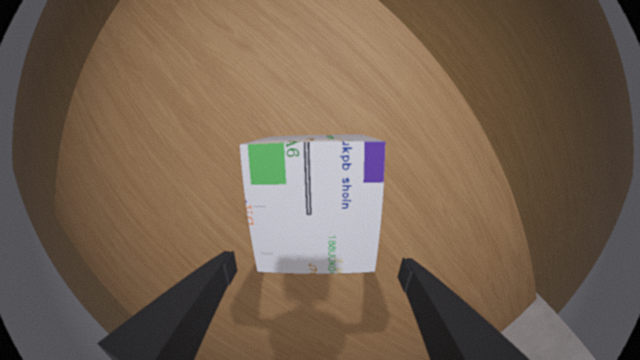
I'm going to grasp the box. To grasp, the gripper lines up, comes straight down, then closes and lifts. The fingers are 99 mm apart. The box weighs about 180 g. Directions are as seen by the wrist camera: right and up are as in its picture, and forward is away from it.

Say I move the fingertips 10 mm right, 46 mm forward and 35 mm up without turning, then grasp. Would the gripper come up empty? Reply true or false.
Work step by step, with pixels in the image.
Open fingertips: [267, 197] and [393, 202]
Their height above the table: 56 mm
Way in: a finger hits the box at [257, 218].
Answer: true
